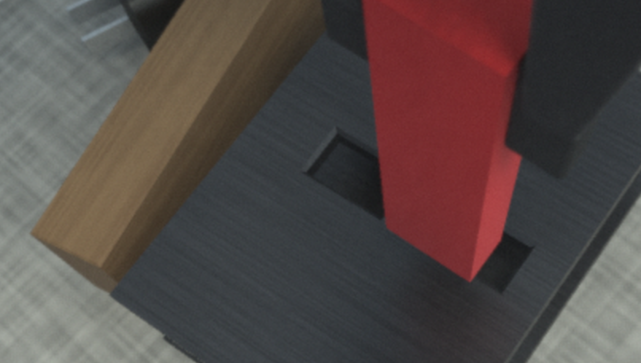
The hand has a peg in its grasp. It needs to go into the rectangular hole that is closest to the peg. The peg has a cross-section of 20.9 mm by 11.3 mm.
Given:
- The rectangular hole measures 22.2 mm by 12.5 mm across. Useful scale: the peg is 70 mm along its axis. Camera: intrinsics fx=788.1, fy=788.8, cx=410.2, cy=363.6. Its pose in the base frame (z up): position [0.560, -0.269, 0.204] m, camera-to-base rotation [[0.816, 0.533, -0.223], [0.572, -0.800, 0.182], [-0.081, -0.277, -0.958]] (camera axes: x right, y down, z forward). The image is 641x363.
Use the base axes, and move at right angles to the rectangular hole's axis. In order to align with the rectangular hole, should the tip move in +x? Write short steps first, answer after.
Move right ≈ 6.7 mm, along [0.80, 0.60, 0.00]
Move away from the camera ≈ 5.1 mm, along [-0.60, 0.80, 0.00]
x: 6.7 × 0.8 + 5.1 × -0.6 = 2.3 mm
=> yes
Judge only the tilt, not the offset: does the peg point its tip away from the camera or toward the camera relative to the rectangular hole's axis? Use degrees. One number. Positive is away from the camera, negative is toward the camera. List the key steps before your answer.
Tip at (443,233)
50 mm back along its center line: (452,95)
If it were straight, that would be at (429,85)
The difference has a component of 11.4 px toward the camera
At about 5.91 px/mm, that's 11.4 / 5.91 = 1.9 mm
Its top leans asin(1.9 / 50) = 2° that way, so its tip points away from the camera
=> +2
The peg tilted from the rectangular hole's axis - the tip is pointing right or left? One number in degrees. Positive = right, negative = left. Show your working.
Tip at (443,233)
50 mm back along its center line: (452,95)
If it were straight, that would be at (429,85)
The difference has a component of 23.1 px right
At about 6.85 px/mm, that's 23.1 / 6.85 = 3.4 mm
Its top leans asin(3.4 / 50) = 4° that way, so its tip points left
=> -4
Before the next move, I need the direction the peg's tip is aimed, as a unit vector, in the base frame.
[-0.08, -0.01, -1.00]
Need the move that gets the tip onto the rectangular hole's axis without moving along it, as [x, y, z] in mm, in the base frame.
[2.3, 8.1, 0.0]
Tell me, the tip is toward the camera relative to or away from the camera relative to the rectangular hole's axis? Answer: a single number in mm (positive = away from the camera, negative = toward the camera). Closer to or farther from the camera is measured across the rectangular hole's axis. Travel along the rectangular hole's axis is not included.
-5.1
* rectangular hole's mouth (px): (474,242)
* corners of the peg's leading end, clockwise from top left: (417,186), (500,239), (469,282), (386,227)
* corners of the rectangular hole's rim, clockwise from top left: (449,197), (530,245), (500,288), (419,239)
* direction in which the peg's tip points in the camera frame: [0.01, 0.24, 0.97]
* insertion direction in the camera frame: [0.08, 0.28, 0.96]
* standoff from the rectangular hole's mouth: 16.1 mm
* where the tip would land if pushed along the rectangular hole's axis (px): (446,264)
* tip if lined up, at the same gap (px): (474,209)
